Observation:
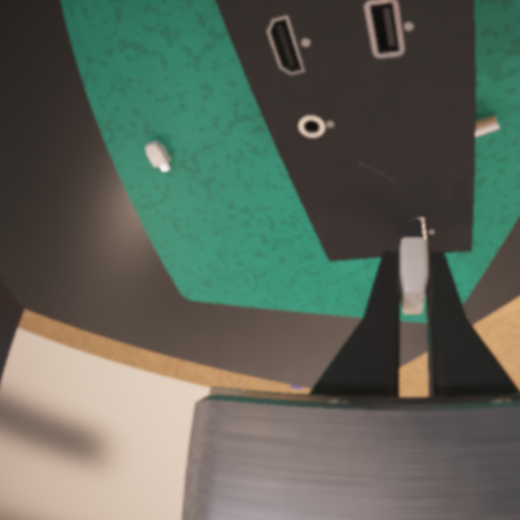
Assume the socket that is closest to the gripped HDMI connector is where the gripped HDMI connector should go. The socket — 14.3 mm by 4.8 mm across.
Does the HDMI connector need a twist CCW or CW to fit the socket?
It needs an 8° twist CCW.
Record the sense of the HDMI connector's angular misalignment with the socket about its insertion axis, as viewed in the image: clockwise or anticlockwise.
clockwise
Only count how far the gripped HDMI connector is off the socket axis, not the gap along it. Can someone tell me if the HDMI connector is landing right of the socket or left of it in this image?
It's landing left of it.
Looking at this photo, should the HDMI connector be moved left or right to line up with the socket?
It should be moved right.
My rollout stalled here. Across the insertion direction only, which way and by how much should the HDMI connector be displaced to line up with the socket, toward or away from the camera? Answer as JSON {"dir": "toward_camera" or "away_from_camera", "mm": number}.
{"dir": "away_from_camera", "mm": 1.7}
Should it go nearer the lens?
No
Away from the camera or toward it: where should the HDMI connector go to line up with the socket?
Away from it
